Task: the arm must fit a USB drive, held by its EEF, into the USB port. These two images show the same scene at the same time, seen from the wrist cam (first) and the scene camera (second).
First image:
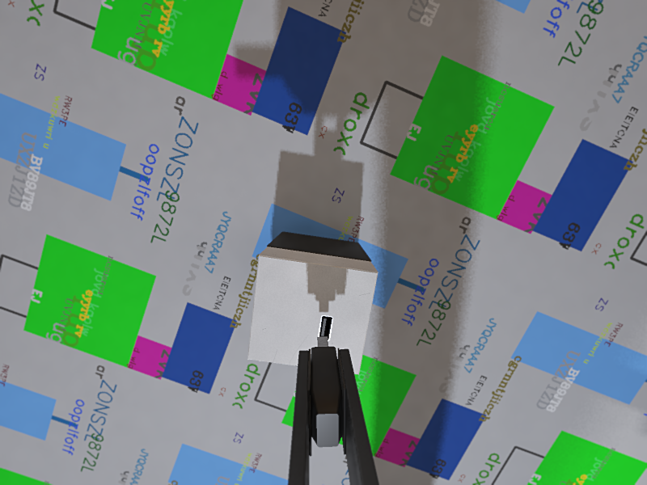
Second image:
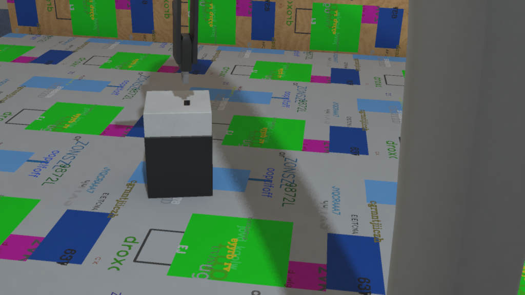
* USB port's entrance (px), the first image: [325, 328]
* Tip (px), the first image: [322, 349]
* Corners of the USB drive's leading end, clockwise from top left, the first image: [317, 336], [327, 336], [327, 361], [317, 361]
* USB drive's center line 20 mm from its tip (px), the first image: [324, 379]
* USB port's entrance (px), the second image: [186, 102]
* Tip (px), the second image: [184, 81]
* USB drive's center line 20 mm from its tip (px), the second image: [185, 59]
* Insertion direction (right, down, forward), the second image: [-0.03, 0.90, 0.44]
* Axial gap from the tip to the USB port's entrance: 20 mm
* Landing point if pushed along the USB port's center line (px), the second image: [185, 102]
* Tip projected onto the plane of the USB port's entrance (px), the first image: [322, 327]

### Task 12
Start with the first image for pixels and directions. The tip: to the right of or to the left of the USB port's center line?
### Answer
Left

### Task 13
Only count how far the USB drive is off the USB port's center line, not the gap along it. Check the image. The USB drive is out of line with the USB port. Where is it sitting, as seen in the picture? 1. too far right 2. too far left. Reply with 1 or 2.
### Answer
2

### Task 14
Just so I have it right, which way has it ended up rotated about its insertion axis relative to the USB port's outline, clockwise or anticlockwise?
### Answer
Anticlockwise

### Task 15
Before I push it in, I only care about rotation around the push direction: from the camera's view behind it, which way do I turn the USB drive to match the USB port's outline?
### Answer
Clockwise

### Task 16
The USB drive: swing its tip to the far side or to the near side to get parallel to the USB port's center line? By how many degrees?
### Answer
1.1° to the far side

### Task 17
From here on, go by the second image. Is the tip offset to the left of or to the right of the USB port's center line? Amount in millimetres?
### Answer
1 mm left

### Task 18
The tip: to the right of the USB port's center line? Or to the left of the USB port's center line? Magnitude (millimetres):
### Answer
1 mm left

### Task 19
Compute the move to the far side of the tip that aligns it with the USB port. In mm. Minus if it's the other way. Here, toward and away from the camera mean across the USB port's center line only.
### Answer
0
